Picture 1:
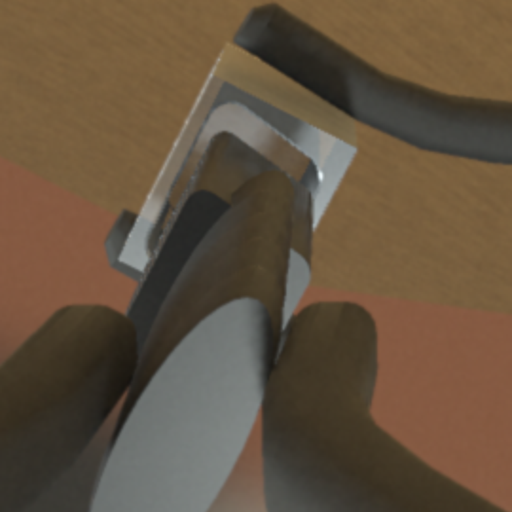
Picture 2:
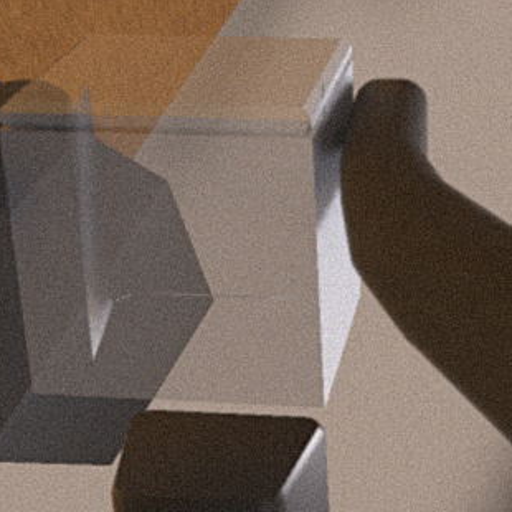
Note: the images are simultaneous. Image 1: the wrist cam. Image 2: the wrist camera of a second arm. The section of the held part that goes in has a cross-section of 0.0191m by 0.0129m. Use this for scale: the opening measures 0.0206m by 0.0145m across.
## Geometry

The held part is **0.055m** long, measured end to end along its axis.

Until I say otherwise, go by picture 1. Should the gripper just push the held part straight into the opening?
Yes. It's lined up and straight, so guide it straight in.

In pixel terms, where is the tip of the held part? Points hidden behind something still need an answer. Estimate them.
[233, 229]

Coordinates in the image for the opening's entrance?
[237, 204]

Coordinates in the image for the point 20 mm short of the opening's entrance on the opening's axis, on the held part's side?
[225, 255]

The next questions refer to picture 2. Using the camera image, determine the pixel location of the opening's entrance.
[207, 340]

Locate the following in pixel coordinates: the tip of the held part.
[211, 453]

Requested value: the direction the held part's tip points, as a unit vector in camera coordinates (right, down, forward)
[-0.02, -0.95, -0.31]

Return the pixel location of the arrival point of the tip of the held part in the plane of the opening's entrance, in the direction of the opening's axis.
[202, 340]

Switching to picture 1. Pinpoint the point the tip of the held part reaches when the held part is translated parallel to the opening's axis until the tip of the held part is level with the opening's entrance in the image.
[239, 201]
